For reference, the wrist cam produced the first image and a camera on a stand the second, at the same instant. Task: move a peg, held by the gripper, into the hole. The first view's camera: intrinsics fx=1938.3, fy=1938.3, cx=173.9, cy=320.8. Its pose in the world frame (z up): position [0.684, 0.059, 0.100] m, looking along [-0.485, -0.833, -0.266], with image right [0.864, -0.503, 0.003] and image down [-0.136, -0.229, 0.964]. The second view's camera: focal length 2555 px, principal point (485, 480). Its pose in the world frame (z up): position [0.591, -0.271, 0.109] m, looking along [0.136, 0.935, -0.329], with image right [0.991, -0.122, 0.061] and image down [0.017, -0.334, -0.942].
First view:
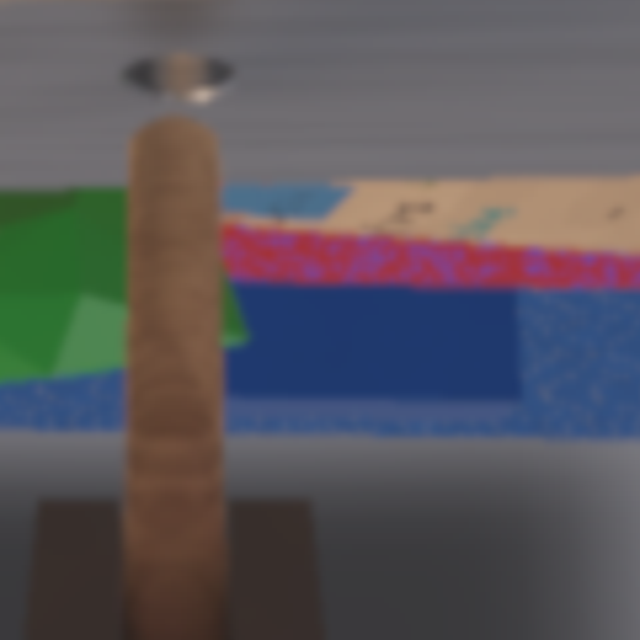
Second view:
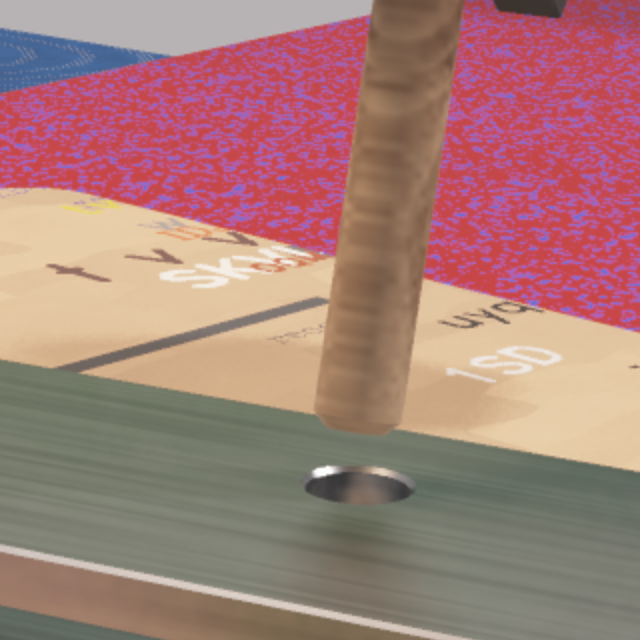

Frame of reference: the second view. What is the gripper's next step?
Tilt the peg's back end 6° to the left and 13° toward the viewer, pivoting on its tip. Then guide it straight in.
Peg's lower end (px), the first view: (174, 133)
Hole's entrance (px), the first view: (179, 78)
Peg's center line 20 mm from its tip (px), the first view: (174, 347)
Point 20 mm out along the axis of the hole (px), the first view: (180, 311)
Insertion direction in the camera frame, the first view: [0.00, -0.96, 0.27]
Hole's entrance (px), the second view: (358, 484)
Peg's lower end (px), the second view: (355, 430)
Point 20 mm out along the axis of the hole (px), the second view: (369, 252)
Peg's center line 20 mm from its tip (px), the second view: (390, 190)
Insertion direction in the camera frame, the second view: [-0.06, 0.94, 0.33]
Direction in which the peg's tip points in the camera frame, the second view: [-0.15, 0.98, 0.11]
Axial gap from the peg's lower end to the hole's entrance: 4.8 mm
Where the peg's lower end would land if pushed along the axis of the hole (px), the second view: (352, 484)
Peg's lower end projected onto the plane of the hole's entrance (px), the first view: (174, 78)
